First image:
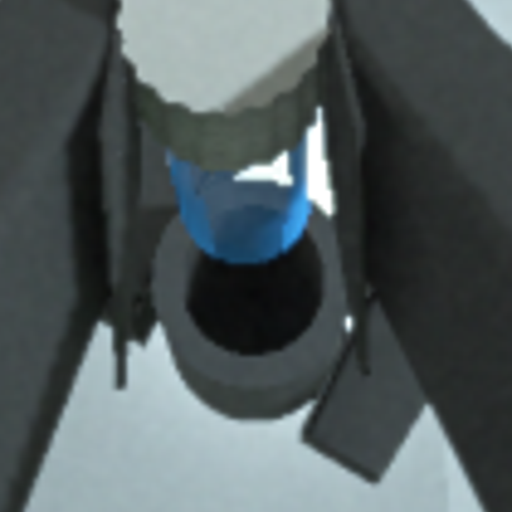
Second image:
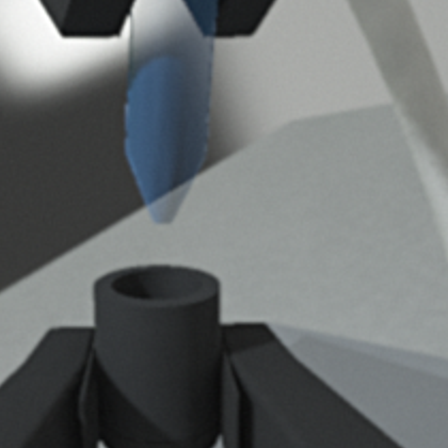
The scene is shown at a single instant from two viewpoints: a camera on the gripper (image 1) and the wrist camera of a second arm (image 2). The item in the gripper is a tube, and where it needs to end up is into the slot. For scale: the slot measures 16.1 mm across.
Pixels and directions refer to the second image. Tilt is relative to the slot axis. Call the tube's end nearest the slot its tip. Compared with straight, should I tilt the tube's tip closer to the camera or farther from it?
Closer to the camera.
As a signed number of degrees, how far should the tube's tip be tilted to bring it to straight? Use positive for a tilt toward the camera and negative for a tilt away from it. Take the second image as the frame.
+3°
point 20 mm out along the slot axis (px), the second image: (154, 170)
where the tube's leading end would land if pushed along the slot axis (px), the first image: (250, 260)
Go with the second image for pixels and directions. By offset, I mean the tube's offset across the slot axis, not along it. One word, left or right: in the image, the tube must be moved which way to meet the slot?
left
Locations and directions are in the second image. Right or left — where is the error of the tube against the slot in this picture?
Right
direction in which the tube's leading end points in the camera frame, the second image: [-0.04, 0.95, 0.30]
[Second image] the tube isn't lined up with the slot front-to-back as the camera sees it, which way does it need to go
back, away from the camera
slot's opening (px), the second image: (156, 283)
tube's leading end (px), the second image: (162, 221)
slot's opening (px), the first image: (252, 278)
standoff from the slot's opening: 12 mm
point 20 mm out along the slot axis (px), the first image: (250, 235)
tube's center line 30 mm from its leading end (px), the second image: (172, 35)
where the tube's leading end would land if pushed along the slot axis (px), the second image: (163, 286)
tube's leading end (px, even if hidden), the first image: (249, 235)
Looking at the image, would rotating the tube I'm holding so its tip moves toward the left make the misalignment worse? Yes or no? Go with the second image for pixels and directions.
Yes
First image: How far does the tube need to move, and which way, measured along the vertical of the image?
2 mm toward the bottom
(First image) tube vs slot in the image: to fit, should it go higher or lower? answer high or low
low
